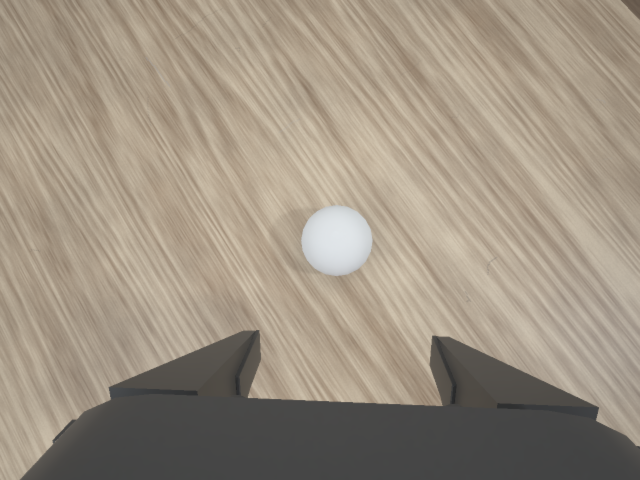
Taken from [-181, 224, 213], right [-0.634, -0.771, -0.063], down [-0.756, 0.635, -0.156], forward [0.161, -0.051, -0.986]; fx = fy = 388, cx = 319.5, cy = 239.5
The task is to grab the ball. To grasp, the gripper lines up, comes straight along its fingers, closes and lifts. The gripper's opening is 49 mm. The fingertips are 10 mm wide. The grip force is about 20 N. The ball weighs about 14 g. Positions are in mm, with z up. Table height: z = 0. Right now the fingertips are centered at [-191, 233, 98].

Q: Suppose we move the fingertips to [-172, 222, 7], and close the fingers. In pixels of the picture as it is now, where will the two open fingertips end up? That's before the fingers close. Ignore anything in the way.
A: [290, 283] and [383, 286]

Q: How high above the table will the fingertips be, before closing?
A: 7 mm

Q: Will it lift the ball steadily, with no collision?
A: No.
